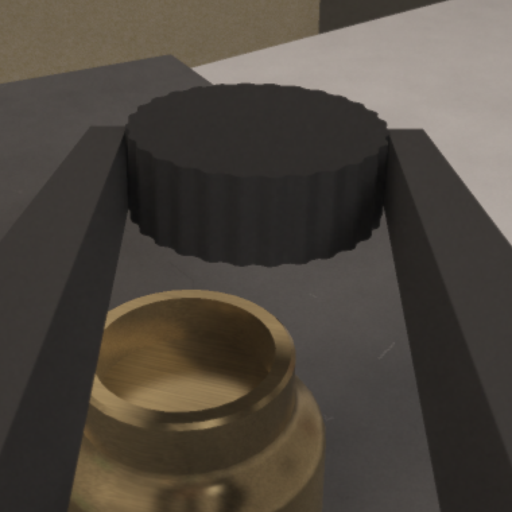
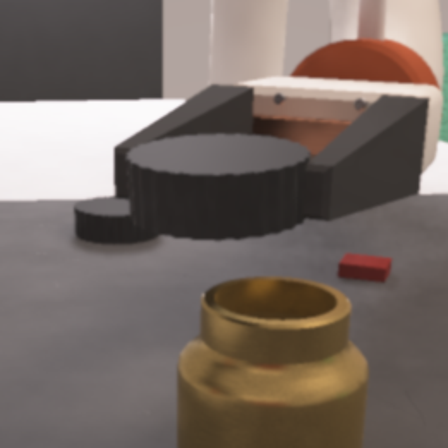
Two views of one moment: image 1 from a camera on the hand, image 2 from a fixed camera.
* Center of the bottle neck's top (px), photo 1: (184, 349)
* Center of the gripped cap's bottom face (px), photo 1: (255, 204)
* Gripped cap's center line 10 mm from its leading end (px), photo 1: (257, 161)
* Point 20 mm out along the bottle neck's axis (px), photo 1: (181, 271)
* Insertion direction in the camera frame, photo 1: [-0.01, 0.88, 0.48]
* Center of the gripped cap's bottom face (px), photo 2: (219, 212)
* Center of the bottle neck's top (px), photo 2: (275, 298)
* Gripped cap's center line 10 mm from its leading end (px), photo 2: (219, 179)
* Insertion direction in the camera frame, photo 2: [-0.02, 0.93, 0.36]
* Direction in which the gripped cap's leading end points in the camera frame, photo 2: [0.01, 0.92, 0.40]
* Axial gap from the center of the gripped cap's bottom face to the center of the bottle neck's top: 2.9 cm
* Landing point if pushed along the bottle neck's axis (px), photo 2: (218, 304)
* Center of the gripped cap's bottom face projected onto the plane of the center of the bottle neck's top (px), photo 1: (255, 316)
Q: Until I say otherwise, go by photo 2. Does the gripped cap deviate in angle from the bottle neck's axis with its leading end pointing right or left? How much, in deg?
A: Right, 2.0°
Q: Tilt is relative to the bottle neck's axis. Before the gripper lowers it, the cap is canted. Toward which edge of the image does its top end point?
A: Left
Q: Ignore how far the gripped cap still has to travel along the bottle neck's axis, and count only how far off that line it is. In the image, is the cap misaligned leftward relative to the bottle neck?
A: Yes
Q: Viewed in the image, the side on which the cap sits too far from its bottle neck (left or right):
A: Left
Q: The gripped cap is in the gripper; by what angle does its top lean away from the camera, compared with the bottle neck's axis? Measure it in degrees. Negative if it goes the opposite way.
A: -2.6
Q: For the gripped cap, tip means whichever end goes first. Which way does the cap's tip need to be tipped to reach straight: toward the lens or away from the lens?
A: Toward the lens, by 2.6°.
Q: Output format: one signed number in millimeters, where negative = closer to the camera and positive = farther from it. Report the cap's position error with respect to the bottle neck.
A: -7
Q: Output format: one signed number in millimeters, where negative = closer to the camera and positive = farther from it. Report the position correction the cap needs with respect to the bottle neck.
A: 7
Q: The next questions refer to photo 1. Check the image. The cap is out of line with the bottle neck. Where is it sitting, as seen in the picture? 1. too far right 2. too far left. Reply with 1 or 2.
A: 1
